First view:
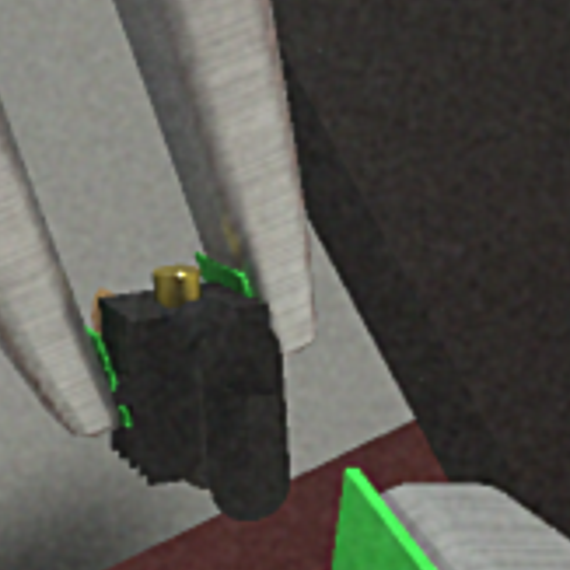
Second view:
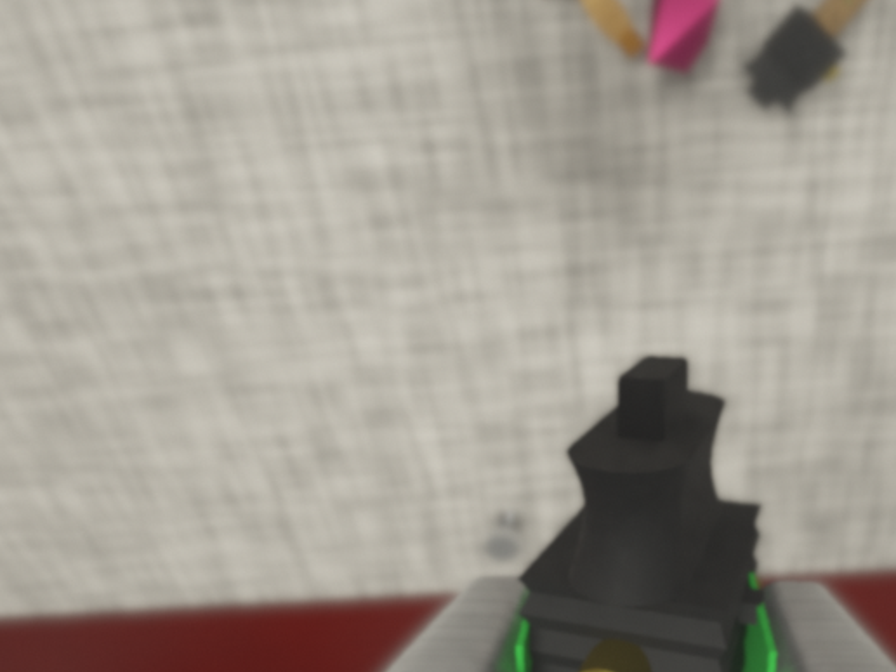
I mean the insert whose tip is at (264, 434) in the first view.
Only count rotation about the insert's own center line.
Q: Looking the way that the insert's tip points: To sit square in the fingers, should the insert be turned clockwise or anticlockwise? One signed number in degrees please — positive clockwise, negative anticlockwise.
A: 15

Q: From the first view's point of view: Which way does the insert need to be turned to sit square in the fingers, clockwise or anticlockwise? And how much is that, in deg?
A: 15 deg anticlockwise
